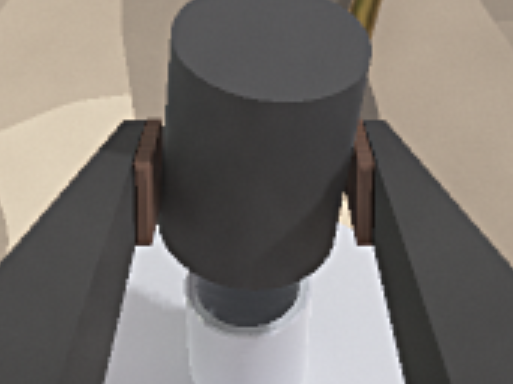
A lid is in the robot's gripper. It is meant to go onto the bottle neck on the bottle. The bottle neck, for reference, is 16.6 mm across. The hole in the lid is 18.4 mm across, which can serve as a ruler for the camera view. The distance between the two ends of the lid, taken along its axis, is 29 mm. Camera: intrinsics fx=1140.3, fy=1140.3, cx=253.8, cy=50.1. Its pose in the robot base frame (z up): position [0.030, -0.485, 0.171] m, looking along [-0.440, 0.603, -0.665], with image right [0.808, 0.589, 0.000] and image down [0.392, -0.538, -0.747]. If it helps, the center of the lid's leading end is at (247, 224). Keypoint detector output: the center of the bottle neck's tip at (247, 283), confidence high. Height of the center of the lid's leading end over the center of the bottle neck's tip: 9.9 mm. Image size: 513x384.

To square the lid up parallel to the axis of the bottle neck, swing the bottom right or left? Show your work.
Bottom at (247, 224)
20 mm back along its center line: (263, 100)
If it were straight, that would be at (246, 110)
The difference has a component of 17.4 px right
At about 8.71 px/mm, that's 17.4 / 8.71 = 2.0 mm
Its back end leans asin(2.0 / 20) = 6° that way, so its bottom points left
Answer: right

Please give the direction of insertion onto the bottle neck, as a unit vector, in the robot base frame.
[0.00, 0.00, -1.00]

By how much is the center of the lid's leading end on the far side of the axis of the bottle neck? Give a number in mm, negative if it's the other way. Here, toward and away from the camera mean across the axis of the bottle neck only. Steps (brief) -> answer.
Bottom at (247, 224), bottle neck at (247, 283)
Gap along the axis ≈ 9.9 mm
Pushed straight on, it lands at (247, 272)
Its miss has a component of 10.6 px away from the camera
Scale that way ≈ 6.22 px/mm
Offset = 10.6 / 6.22 = 1.7 mm
Answer: 1.7

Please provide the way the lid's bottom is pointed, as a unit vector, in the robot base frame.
[-0.02, -0.14, -0.99]

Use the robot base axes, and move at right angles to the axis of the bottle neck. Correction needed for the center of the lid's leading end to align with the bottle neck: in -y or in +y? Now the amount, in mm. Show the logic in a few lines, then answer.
Move right ≈ 0.0 mm, along [0.80, 0.60, 0.00]
Move away from the camera ≈ -1.7 mm, along [-0.60, 0.80, 0.00]
y: 0.0 × 0.6 + -1.7 × 0.8 = -1.4 mm
Answer: -y, 1.4 mm

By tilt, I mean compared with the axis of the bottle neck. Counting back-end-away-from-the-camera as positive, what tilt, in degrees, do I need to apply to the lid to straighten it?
-6 degrees

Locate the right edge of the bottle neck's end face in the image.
(311, 282)

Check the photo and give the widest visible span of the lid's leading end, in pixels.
178 px

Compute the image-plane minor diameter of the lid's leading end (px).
126 px

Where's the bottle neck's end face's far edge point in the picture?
(247, 233)

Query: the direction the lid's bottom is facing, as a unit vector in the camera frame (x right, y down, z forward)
[-0.10, 0.80, 0.59]
